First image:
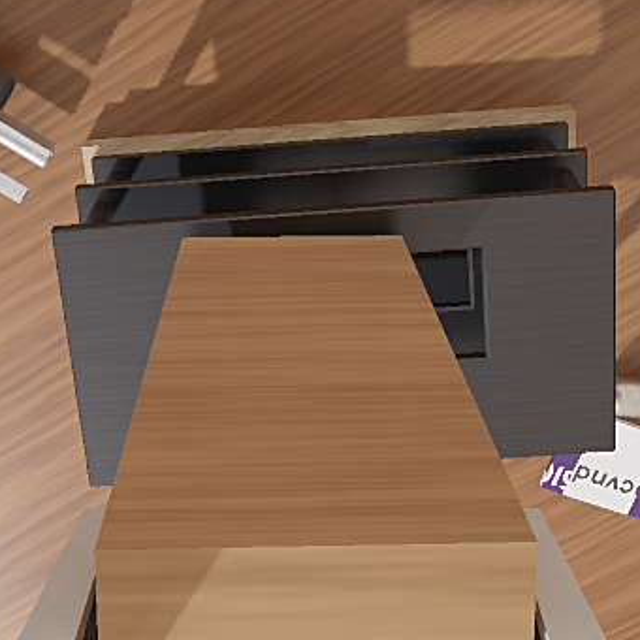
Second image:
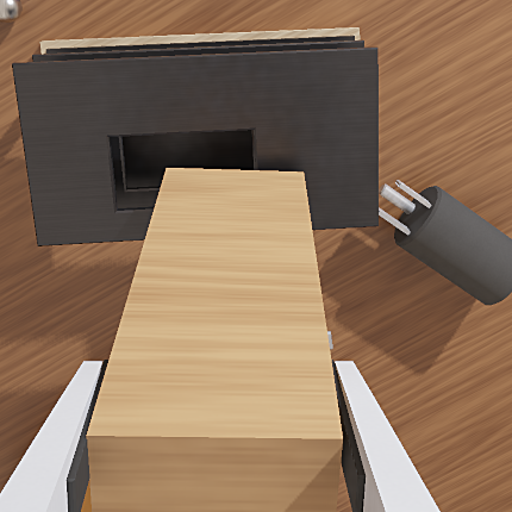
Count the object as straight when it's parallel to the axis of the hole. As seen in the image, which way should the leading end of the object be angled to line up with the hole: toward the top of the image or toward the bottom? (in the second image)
bottom
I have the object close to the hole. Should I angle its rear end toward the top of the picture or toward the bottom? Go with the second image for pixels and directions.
Top
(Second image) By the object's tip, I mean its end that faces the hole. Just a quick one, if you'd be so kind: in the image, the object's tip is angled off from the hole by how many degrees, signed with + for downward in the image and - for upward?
-7°
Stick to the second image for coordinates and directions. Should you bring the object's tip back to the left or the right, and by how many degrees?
The left, 2°
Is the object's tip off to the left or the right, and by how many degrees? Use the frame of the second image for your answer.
The right, 2°
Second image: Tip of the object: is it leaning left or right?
Right.
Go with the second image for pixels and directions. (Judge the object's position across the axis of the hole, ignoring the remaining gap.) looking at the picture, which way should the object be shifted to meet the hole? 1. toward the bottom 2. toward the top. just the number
2
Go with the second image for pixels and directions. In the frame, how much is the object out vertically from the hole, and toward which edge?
8 mm, toward the bottom edge
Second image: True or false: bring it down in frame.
False
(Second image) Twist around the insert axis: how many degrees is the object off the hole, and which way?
4°, clockwise
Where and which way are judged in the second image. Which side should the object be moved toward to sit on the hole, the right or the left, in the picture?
left
